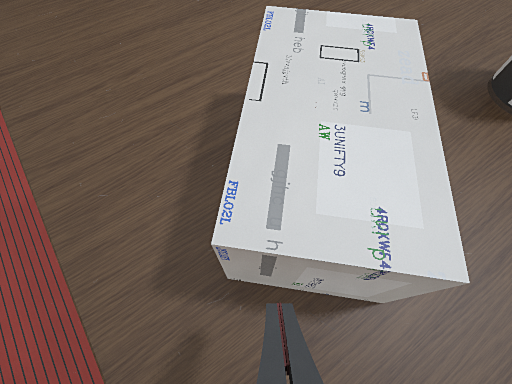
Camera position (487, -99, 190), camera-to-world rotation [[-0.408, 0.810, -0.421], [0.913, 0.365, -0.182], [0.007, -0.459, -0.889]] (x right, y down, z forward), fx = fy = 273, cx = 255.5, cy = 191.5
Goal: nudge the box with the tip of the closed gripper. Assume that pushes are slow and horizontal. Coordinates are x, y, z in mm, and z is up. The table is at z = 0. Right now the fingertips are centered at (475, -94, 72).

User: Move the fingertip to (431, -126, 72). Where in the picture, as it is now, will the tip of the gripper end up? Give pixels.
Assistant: (251, 188)

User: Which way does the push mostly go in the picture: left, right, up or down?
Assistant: up

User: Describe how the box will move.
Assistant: It slides, and turns clockwise by about 10° (seen from above).

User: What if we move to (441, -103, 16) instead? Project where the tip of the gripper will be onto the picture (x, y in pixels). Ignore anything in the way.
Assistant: (278, 254)

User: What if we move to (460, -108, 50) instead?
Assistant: (259, 268)
